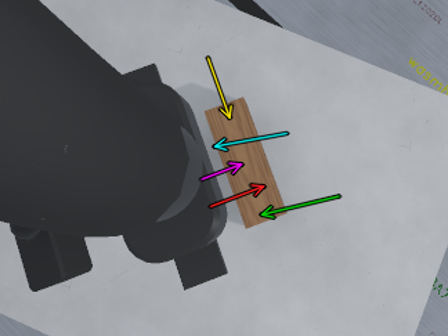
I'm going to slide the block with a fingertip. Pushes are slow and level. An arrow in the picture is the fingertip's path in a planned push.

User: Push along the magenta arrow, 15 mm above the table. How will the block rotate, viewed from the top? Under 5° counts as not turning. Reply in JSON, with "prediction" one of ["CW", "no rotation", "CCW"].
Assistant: {"prediction": "no rotation"}
